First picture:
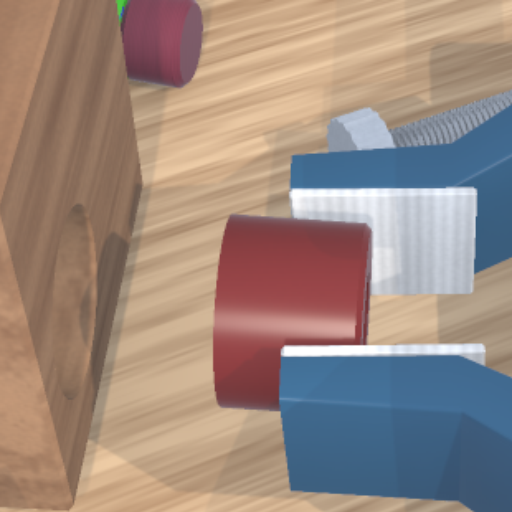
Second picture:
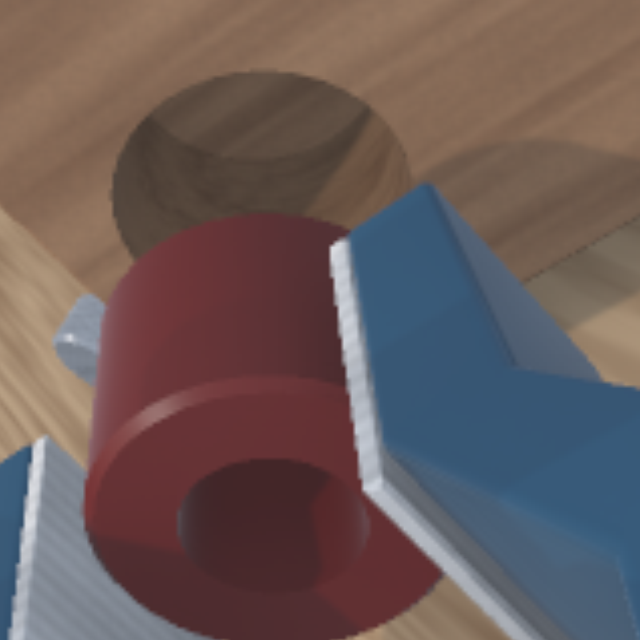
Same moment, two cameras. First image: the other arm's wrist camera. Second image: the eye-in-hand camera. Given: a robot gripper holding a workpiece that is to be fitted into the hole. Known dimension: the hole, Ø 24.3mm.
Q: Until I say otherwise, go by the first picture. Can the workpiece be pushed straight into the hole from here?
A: Yes. It's lined up and straight, so push it straight in.
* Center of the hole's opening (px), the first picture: [75, 302]
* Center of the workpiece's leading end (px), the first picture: [227, 311]
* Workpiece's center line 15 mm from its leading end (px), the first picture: [348, 319]
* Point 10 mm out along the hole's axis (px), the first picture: [156, 306]
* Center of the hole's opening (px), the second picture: [260, 199]
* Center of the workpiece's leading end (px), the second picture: [266, 349]
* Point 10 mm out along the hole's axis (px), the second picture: [263, 274]
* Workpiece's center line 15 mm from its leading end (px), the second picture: [271, 502]
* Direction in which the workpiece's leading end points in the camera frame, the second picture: [0.10, -0.54, 0.83]
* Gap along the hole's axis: 18.8 mm
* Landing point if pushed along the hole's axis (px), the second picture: [260, 199]
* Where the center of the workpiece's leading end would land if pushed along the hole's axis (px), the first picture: [75, 302]
